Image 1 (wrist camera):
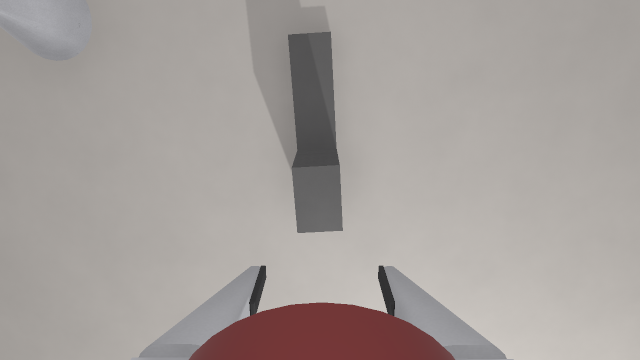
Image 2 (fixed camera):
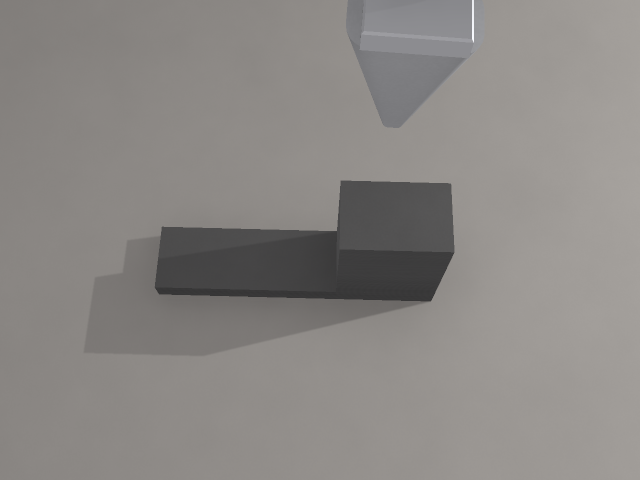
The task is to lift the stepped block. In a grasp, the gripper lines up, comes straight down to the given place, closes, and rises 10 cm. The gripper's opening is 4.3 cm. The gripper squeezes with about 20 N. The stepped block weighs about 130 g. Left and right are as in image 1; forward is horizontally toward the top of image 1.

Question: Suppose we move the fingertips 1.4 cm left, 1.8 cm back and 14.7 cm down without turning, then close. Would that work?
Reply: No.

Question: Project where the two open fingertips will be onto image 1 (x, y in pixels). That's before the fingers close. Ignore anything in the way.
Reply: [278, 192] and [331, 192]

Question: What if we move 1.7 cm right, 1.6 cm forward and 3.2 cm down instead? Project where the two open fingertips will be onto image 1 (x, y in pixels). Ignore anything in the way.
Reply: [311, 203] and [405, 203]

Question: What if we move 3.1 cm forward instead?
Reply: [262, 195] and [382, 195]
